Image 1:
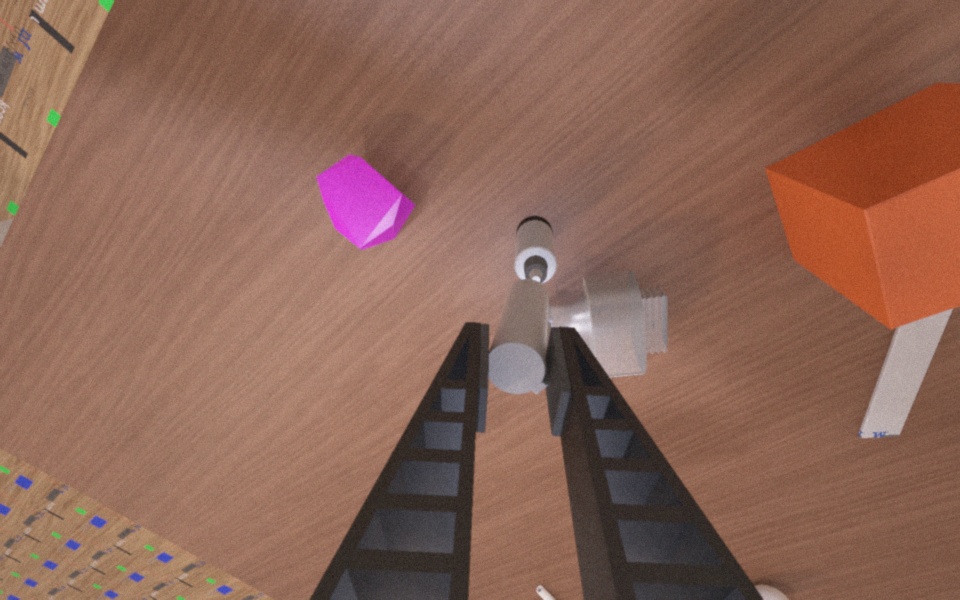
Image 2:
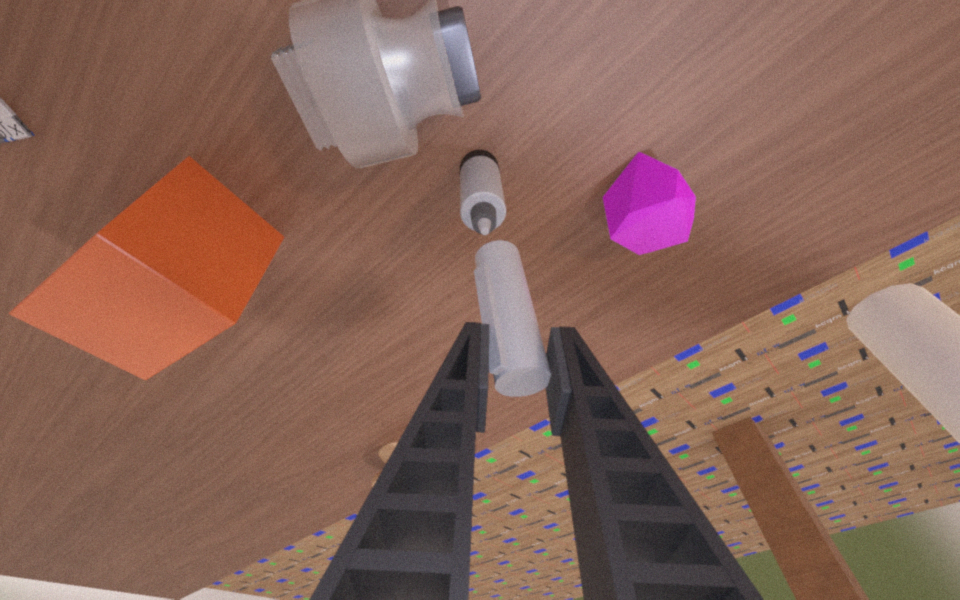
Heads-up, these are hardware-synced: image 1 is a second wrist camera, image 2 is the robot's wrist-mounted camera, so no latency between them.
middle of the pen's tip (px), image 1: (536, 279)
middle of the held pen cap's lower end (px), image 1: (527, 298)
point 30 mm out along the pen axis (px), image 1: (537, 318)
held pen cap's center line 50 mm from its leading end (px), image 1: (515, 366)
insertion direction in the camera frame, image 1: [0.10, -0.49, 0.87]
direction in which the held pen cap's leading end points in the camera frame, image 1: [0.17, -0.37, 0.91]
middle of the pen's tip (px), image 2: (484, 231)
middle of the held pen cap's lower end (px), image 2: (496, 257)
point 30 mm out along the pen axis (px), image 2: (489, 280)
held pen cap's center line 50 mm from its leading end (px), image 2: (522, 379)
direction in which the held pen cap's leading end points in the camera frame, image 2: [-0.12, -0.75, 0.65]
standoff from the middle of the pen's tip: 16.5 mm
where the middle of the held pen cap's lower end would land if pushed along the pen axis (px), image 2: (493, 231)
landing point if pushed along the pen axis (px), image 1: (527, 278)
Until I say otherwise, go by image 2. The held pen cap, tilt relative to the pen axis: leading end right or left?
left
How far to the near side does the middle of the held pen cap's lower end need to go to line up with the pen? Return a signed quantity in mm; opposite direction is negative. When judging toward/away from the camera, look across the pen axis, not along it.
0.7
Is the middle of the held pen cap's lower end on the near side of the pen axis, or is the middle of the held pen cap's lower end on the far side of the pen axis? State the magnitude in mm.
far side, 0.7 mm
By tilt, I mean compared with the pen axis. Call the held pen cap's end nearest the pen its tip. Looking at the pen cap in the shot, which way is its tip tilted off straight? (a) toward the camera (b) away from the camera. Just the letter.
a
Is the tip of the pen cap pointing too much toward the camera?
Yes
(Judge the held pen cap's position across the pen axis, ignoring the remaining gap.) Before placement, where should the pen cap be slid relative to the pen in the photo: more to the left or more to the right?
It should be slid more to the left.
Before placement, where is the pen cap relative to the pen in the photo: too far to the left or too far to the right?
It's too far to the right.
